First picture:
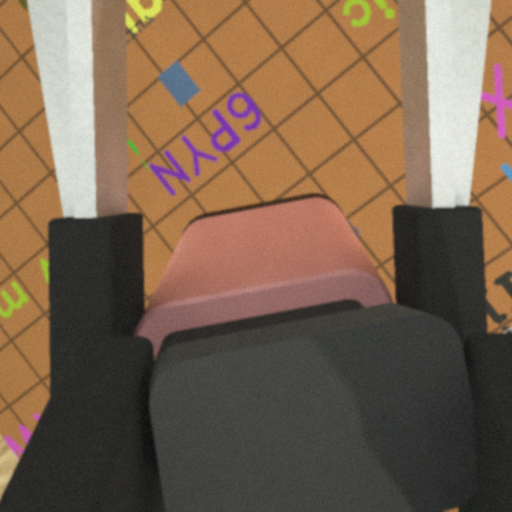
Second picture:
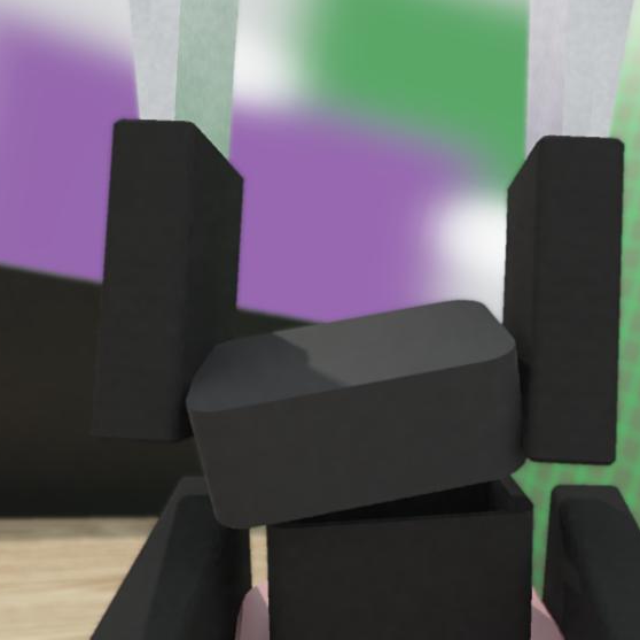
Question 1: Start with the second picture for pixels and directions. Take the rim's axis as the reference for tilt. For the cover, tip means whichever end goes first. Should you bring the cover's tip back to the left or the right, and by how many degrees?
The left, 8.3°
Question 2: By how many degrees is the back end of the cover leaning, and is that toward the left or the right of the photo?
8.3°, toward the left.
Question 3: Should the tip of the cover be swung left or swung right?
It should be swung left.
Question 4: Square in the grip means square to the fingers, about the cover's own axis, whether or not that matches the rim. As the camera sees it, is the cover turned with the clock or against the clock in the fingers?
against
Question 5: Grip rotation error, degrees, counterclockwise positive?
+8.9°
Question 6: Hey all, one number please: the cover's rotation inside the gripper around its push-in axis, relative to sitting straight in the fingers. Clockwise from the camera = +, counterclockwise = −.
-8.9°
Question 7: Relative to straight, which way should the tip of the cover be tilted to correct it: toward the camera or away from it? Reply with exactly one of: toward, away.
toward
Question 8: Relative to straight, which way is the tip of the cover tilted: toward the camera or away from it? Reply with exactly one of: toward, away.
away
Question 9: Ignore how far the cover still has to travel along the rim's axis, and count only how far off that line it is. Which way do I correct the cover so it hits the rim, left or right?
right
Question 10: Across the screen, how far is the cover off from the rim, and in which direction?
3 mm to the left
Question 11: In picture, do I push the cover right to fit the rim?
Yes
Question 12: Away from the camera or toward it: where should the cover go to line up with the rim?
Away from it
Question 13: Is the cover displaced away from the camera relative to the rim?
No
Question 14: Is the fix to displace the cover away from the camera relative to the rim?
Yes
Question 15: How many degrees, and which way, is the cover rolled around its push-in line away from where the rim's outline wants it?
1.7° clockwise.
